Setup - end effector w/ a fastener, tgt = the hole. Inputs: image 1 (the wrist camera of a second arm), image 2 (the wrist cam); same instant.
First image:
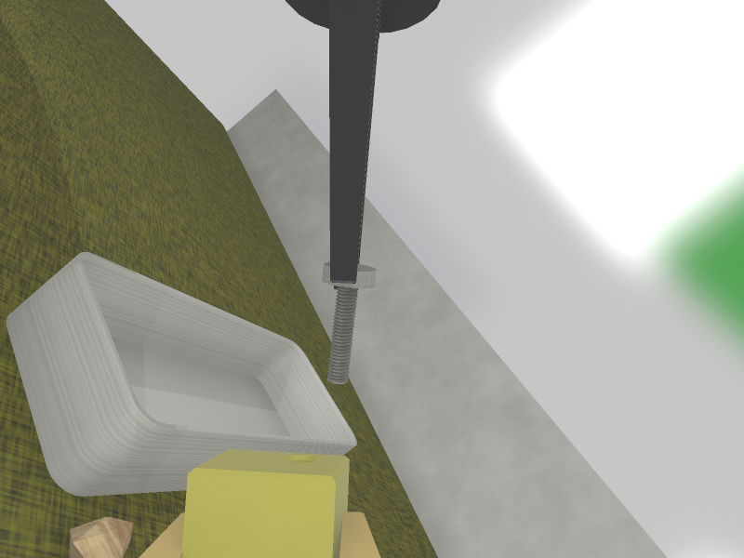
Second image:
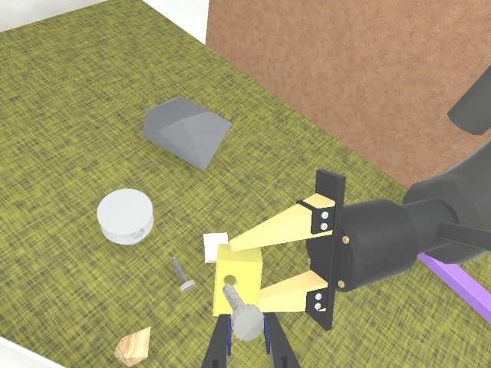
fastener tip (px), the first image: (337, 380)
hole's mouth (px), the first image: (301, 458)
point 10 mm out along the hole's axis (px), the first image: (302, 421)
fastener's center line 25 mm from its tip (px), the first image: (347, 294)
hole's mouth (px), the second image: (229, 281)
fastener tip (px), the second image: (227, 288)
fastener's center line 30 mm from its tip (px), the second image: (247, 321)
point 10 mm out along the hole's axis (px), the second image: (229, 291)
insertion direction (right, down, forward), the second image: [-0.03, -0.25, 0.97]
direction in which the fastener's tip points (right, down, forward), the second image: [-0.32, -0.16, 0.93]
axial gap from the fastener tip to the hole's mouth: 21.6 mm
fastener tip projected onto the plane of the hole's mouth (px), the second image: (228, 267)
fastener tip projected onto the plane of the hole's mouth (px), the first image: (333, 459)
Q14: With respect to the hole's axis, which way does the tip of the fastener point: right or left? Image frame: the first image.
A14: left
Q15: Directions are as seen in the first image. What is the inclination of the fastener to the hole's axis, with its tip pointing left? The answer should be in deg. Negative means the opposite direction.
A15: 3.1
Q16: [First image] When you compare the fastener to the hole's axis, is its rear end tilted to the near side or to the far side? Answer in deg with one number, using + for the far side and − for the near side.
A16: -17.2
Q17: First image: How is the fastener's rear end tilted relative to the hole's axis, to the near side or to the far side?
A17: near side
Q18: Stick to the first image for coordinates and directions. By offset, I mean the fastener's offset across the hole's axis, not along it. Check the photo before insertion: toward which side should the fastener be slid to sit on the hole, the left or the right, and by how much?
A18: The left, 9.1 mm
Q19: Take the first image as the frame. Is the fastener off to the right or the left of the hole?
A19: It's off to the right.
